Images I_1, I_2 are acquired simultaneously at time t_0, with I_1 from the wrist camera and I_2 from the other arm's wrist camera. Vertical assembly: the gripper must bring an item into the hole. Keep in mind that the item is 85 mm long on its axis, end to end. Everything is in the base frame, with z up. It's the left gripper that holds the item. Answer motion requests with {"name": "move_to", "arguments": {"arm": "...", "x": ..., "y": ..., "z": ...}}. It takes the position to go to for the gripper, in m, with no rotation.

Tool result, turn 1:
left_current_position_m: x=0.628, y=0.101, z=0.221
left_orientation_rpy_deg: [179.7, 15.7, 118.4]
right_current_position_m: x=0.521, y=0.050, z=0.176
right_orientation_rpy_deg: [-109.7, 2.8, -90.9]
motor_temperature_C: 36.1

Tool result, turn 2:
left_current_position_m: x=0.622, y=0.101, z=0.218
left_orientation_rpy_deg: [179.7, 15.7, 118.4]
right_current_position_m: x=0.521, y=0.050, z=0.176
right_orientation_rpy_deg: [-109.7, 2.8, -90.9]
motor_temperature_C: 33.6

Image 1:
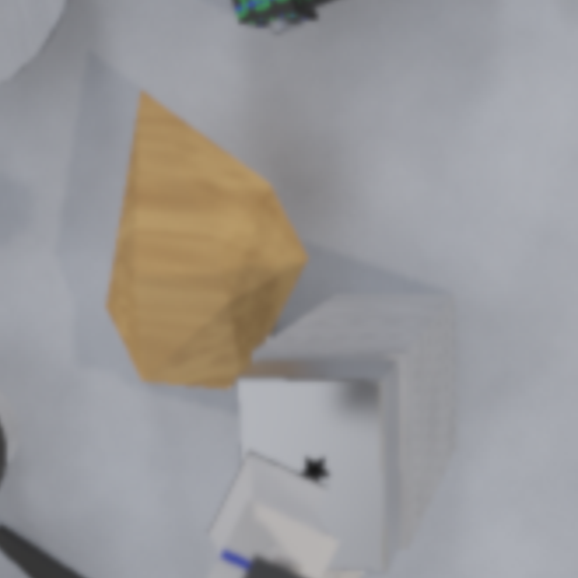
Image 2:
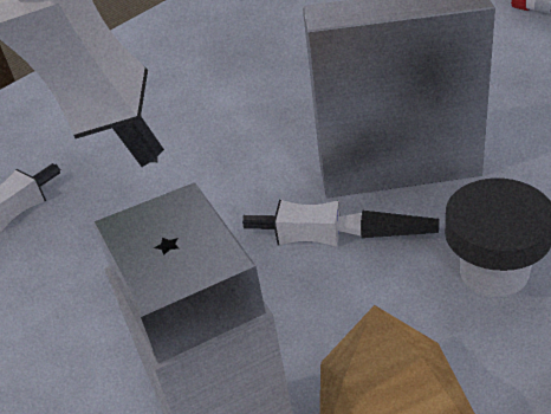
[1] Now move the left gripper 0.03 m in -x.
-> {"name": "move_to", "arguments": {"arm": "left", "x": 0.592, "y": 0.101, "z": 0.218}}
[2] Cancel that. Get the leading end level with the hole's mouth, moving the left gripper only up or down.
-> {"name": "move_to", "arguments": {"arm": "left", "x": 0.622, "y": 0.101, "z": 0.188}}
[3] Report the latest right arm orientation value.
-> [-109.7, 2.8, -90.9]
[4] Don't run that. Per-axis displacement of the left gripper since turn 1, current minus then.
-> x=-0.006, y=0.000, z=-0.003
